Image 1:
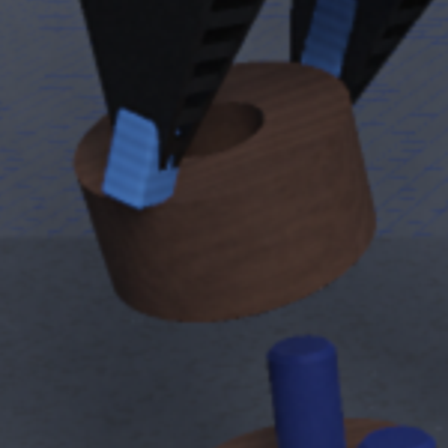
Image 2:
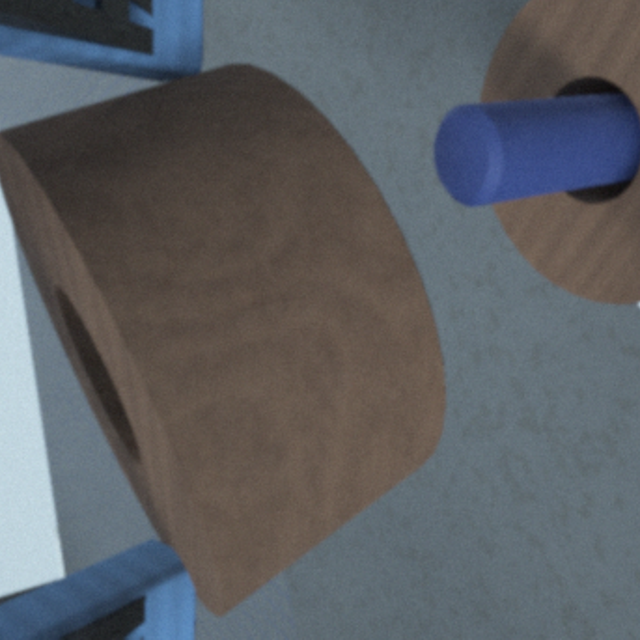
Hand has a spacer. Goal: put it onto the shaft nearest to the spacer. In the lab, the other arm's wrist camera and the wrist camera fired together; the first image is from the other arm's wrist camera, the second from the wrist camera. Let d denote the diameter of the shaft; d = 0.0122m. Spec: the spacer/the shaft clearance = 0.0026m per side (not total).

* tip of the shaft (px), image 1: x=300, y=345
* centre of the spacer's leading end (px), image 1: x=243, y=246
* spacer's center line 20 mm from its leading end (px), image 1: x=213, y=137
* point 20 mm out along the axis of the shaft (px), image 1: x=287, y=233
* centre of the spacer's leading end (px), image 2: x=300, y=273
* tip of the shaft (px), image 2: x=459, y=156
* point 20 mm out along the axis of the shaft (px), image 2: x=308, y=175
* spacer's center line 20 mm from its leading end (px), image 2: x=112, y=366
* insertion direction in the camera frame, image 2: [0.82, -0.12, 0.56]
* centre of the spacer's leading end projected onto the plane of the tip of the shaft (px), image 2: x=453, y=241
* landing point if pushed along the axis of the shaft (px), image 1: x=258, y=365

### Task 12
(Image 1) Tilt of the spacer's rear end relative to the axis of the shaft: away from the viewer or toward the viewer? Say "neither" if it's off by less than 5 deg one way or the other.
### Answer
toward

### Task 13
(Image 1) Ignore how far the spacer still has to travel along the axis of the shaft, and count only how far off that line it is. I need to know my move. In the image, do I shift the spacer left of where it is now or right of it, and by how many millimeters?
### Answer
Right of it, 8 mm

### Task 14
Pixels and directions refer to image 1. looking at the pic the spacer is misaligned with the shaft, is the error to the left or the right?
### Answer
to the left

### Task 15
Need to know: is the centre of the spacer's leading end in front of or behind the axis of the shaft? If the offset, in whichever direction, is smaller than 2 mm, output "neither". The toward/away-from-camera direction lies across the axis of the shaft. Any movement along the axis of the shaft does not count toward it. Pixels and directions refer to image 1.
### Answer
in front

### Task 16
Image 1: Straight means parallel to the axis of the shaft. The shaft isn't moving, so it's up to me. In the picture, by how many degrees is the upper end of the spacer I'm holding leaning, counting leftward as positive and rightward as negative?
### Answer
7.4°
